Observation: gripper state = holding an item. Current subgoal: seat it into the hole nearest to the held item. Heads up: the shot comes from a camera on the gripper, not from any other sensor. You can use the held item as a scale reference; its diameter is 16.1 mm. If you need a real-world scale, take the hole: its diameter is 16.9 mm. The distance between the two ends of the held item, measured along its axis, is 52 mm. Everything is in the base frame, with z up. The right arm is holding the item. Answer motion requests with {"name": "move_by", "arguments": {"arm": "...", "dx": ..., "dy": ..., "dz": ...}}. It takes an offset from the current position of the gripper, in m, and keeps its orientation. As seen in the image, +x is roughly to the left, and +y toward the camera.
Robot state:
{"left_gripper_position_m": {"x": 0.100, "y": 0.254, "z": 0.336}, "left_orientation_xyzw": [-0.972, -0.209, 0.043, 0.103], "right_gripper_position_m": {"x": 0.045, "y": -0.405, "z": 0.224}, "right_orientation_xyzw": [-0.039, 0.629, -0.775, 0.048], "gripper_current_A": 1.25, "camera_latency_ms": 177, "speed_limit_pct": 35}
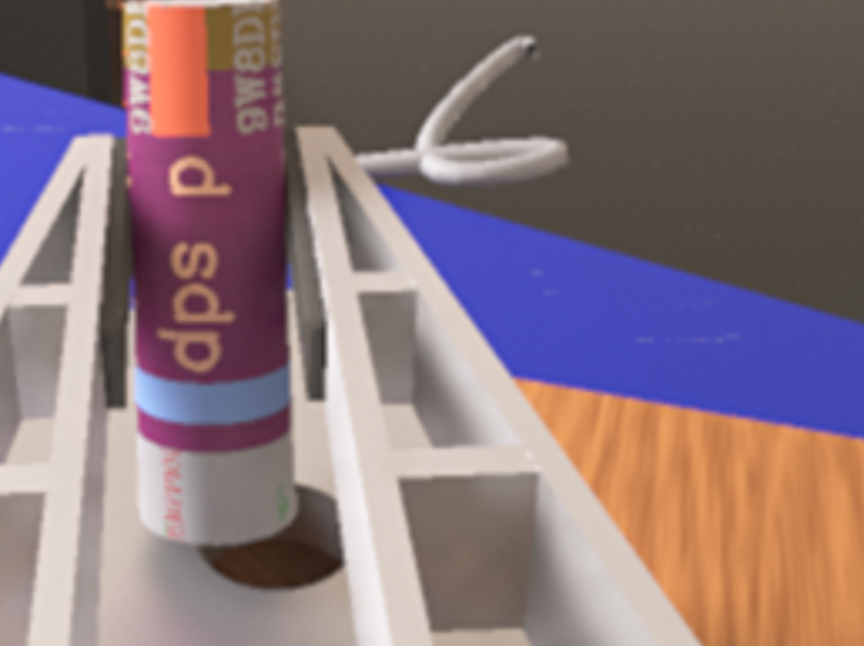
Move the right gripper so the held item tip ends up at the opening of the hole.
{"name": "move_by", "arguments": {"arm": "right", "dx": -0.006, "dy": -0.001, "dz": -0.003}}
